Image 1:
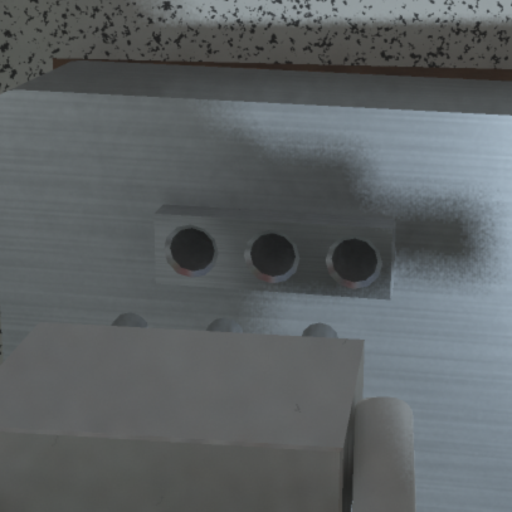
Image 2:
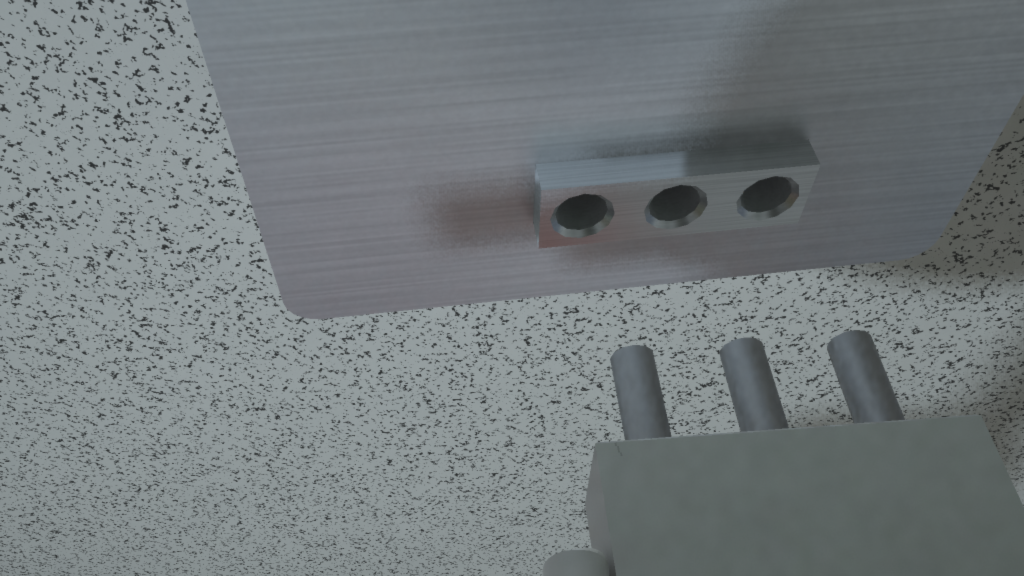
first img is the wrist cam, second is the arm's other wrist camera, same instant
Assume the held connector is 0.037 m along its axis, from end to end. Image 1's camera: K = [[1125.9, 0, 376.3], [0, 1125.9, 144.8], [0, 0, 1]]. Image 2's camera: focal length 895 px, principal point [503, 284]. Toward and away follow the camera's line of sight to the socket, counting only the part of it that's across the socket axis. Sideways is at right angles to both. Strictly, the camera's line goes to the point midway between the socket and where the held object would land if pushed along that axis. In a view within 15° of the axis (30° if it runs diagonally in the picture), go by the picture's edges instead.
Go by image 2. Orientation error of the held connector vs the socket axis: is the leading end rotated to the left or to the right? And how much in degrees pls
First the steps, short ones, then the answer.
Leading end at [741, 349]
20 mm back along its center line: [792, 524]
If it were straight, that would be at [801, 523]
The difference has a component of 9.3 px to the left
At about 10.8 px/mm, that's 9.3 / 10.8 = 0.9 mm
Its rear end leans asin(0.9 / 20) = 3° that way, so its leading end points to the right
Final answer: right, 3°
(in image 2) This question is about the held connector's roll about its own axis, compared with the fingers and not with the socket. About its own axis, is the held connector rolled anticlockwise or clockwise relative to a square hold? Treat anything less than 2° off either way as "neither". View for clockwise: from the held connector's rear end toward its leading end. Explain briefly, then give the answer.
Across its leading end, its midline runs from [612, 358] to [867, 341]
Square in the fingers, that would run from [611, 360] to [868, 339]
So it's rolled about 1° clockwise
Final answer: neither
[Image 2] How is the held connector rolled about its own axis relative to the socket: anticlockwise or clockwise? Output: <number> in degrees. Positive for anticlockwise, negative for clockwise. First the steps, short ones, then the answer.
Across its leading end, its midline runs from [612, 358] to [867, 341]
Matched to the socket, that would run from [612, 358] to [867, 341]
So it's rolled about 0°
Final answer: 0
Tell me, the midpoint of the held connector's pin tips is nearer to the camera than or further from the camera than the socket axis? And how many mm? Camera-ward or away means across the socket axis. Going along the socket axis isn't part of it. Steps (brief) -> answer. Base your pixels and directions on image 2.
Image 2: leading end at [741, 349], socket at [675, 207]
Image 1: leading end at [224, 335], socket at [271, 256]
Let g be the gap along the axis, d the offset away from image 2's camera, and s the offset to the right in image 2
s ≈ 1.8 mm
In image 2 it looks 16.9 mm out along the axis: 0.77 g + 0.64 d - 0.01 s = 16.9
In image 1 it looks 11.4 mm out along the axis: 0.4 g - 0.59 d + 0.71 s = 11.4
Solving: g = 23.2 mm, d = -1.4 mm
Final answer: nearer, 1.4 mm
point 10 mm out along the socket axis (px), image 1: [256, 281]
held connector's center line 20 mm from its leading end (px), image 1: [187, 411]
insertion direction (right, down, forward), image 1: [0.12, -0.25, 0.96]
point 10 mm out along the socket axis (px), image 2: [696, 268]
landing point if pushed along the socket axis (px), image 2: [686, 195]
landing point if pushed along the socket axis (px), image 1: [264, 269]
